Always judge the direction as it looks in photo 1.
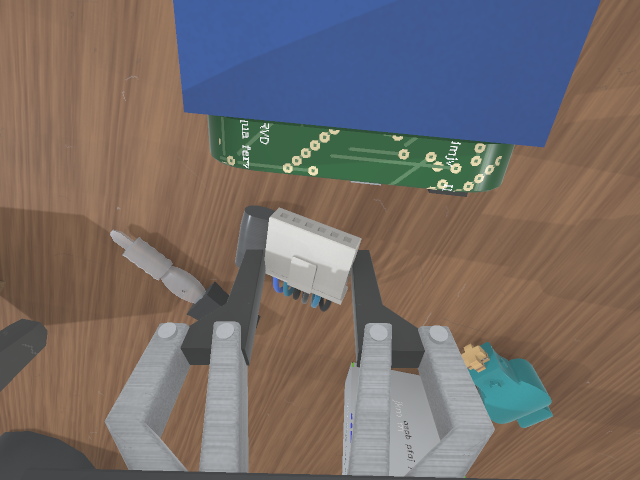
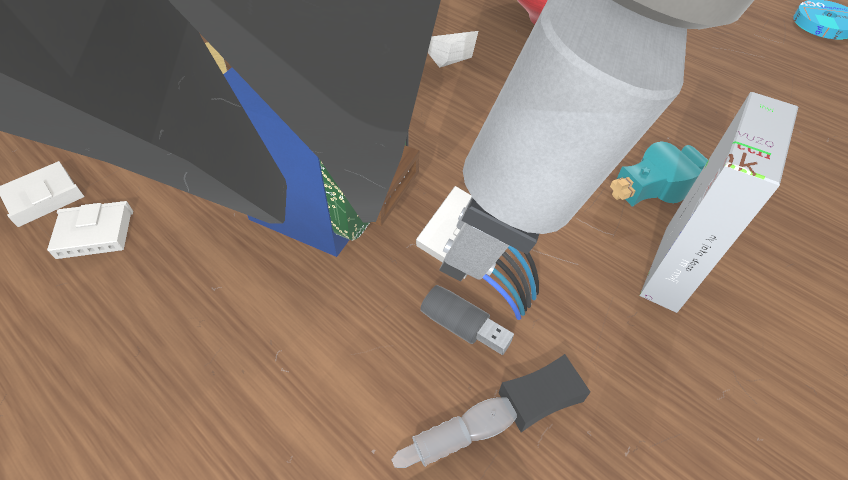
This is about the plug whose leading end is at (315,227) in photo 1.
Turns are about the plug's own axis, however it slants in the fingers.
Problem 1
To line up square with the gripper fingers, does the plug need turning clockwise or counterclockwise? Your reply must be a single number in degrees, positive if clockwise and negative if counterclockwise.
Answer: -20
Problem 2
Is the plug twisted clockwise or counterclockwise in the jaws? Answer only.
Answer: clockwise
